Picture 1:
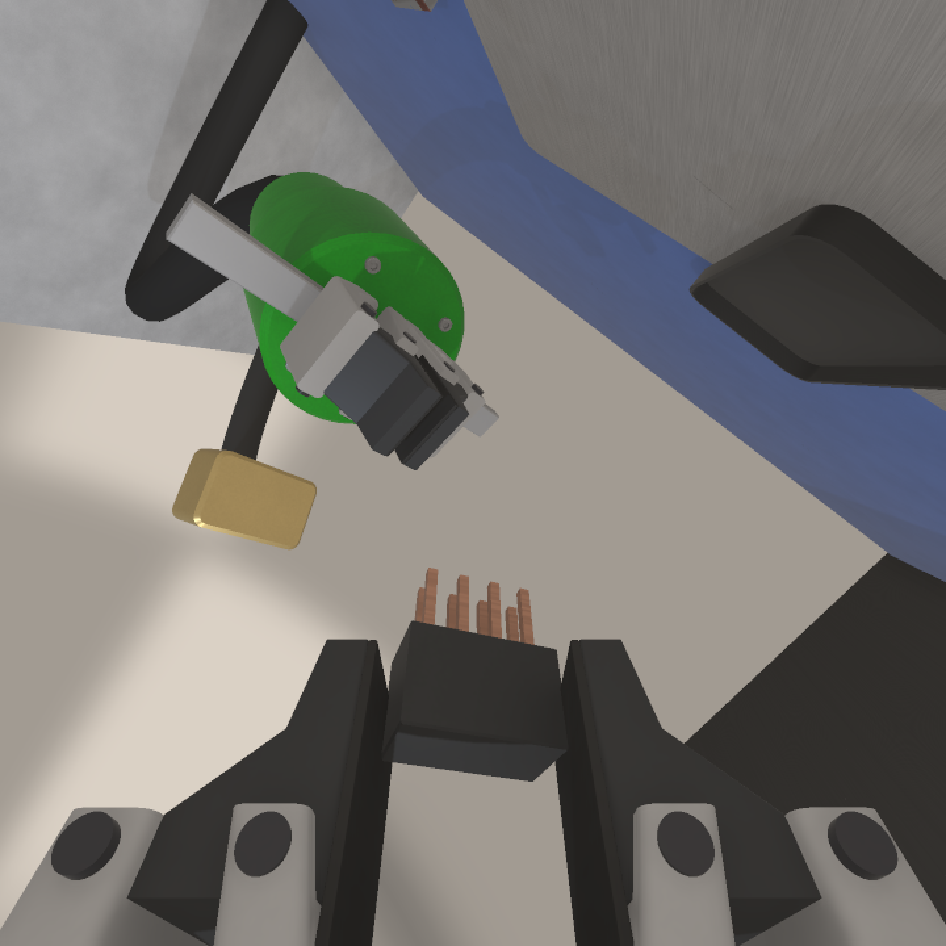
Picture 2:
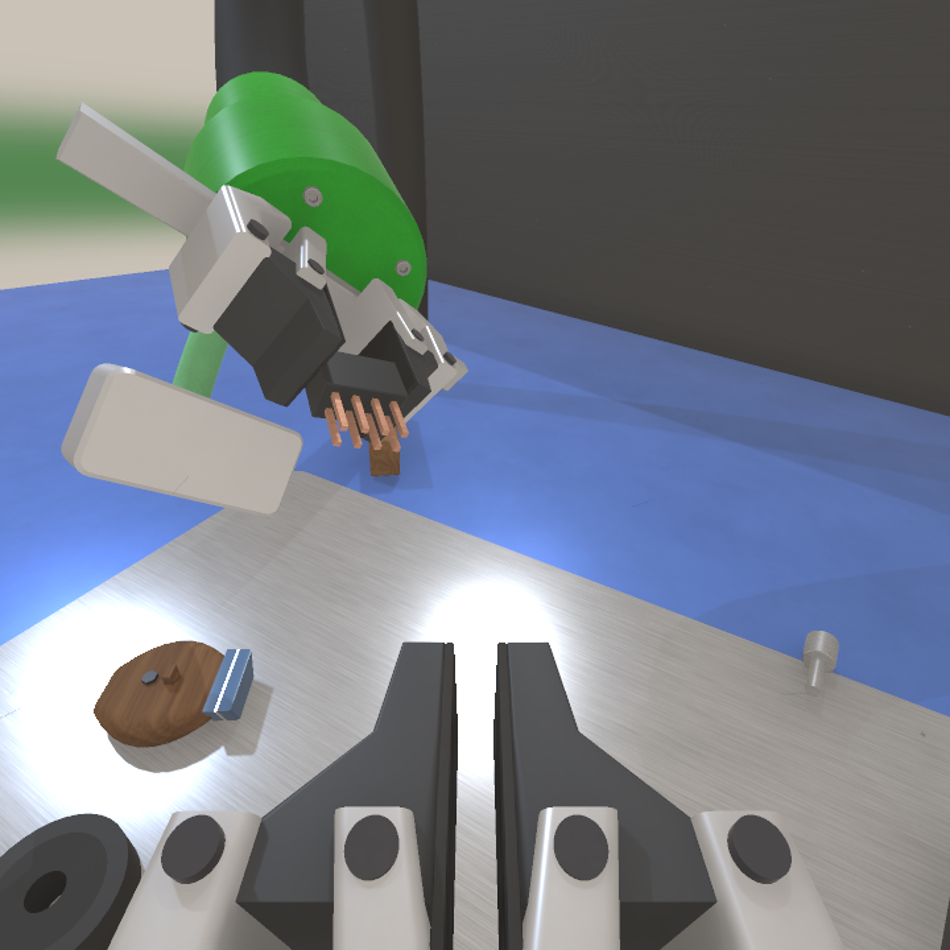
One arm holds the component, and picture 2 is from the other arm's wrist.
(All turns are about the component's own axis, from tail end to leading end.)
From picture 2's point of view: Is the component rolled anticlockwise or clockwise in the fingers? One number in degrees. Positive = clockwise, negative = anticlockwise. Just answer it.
-19

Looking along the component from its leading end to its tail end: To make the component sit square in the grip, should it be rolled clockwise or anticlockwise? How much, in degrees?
Clockwise, 19 degrees

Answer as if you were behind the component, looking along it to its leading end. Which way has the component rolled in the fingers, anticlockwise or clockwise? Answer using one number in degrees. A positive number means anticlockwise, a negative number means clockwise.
-19

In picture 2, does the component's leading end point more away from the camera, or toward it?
Toward

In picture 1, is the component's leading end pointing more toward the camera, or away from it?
Away

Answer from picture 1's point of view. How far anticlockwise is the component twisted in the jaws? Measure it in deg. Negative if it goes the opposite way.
-19
